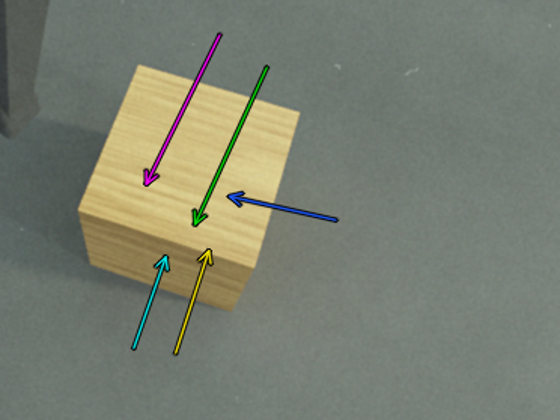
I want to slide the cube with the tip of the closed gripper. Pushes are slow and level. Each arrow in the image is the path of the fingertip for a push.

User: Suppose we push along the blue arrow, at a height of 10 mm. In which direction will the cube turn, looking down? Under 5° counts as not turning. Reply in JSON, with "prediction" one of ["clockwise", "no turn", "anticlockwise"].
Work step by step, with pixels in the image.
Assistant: The push goes from (336, 220) to (229, 196).
In the image, it goes mostly left.
The center of mass is at (187, 194). Projected to the push's height, it's at (184, 210).
The push's line passes above the center of mass.
Pushing left, above the center of mass, turns it counterclockwise.
Answer: {"prediction": "anticlockwise"}
